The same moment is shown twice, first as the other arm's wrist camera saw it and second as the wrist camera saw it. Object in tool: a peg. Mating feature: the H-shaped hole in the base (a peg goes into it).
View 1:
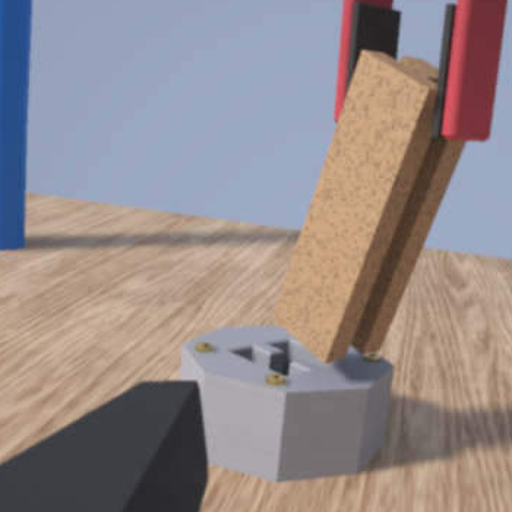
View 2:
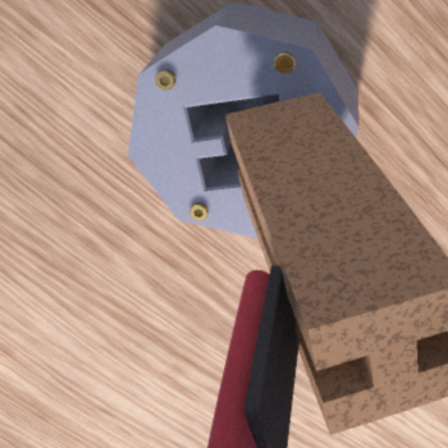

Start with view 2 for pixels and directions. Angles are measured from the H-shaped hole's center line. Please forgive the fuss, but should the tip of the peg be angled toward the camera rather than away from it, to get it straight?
Yes

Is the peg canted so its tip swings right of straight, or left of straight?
Left

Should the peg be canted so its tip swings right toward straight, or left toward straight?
Right

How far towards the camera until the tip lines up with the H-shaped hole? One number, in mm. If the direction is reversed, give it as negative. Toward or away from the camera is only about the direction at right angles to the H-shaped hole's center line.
-9.0

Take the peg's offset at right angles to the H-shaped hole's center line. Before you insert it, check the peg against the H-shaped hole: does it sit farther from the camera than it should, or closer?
Closer
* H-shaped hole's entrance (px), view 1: (287, 356)
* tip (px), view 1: (326, 334)
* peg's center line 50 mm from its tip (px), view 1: (375, 203)
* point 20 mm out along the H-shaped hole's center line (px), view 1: (293, 301)
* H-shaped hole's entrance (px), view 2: (240, 144)
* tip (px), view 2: (280, 146)
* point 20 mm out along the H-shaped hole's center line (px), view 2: (229, 174)
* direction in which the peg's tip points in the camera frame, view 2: [-0.33, -0.59, 0.74]
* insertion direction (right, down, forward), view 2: [-0.02, -0.63, 0.78]
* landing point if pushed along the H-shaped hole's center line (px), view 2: (284, 129)
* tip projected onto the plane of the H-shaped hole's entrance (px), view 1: (323, 366)

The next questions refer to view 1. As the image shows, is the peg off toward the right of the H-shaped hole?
Yes

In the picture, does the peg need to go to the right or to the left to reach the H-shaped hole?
It needs to go to the left.

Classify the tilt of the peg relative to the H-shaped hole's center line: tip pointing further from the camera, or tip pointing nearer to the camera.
further

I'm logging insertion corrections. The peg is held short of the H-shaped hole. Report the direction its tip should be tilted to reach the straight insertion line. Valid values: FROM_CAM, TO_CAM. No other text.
TO_CAM
